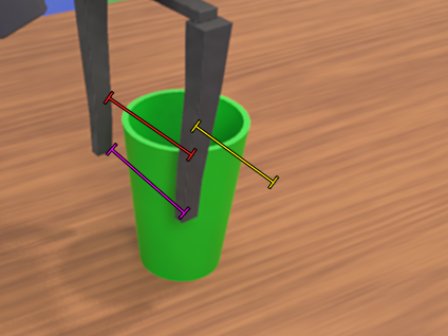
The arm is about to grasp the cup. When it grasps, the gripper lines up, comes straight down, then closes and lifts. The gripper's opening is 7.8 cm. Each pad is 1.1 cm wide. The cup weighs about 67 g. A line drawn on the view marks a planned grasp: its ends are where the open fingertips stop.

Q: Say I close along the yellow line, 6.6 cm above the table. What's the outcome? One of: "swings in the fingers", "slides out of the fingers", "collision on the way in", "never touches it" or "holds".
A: slides out of the fingers
